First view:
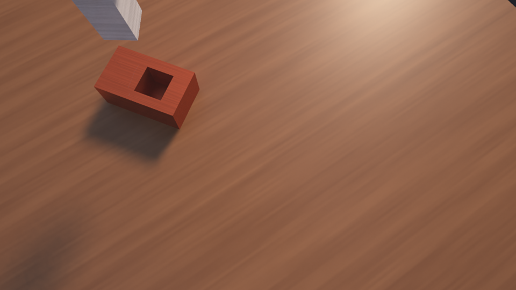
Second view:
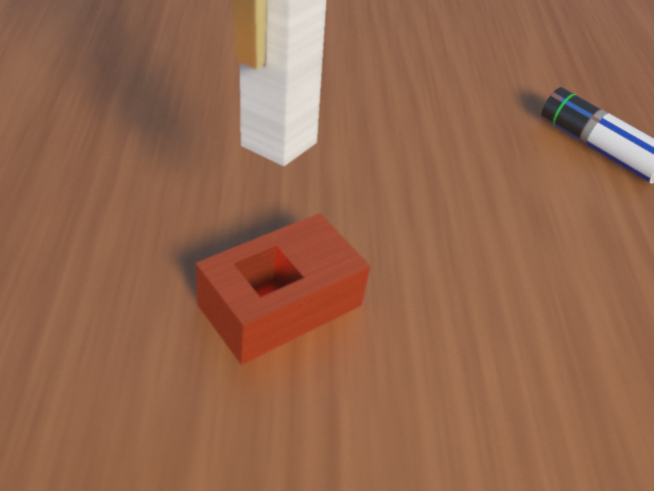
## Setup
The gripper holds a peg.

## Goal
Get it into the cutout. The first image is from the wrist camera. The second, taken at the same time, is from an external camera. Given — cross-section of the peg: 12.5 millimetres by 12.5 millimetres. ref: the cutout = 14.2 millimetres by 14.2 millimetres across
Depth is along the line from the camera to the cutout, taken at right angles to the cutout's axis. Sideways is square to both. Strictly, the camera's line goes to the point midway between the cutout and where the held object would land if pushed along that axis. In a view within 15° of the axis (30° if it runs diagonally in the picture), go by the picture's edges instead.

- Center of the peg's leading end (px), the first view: (123, 25)
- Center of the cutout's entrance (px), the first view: (153, 83)
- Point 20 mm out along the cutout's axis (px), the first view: (141, 60)
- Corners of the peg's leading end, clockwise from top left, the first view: (108, 9), (142, 10), (137, 40), (103, 39)
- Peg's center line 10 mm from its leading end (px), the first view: (111, 7)
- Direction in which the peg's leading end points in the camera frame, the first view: [0.02, 0.25, 0.97]
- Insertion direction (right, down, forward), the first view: [-0.02, 0.33, 0.94]
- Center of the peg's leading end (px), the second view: (279, 143)
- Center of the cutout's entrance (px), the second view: (268, 270)
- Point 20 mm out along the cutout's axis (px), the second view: (273, 217)
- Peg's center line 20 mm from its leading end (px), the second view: (281, 65)
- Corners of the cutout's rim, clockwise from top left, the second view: (232, 263), (276, 245), (304, 277), (260, 297)
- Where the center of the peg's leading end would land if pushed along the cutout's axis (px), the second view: (268, 270)
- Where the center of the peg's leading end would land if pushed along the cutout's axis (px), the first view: (153, 83)
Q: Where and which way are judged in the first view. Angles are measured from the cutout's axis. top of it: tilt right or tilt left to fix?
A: right
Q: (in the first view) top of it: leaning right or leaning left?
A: left
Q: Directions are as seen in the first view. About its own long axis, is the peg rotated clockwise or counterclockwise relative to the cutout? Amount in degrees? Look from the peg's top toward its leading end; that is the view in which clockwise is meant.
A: 19 degrees counterclockwise
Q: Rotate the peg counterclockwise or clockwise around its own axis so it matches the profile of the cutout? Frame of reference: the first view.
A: Clockwise
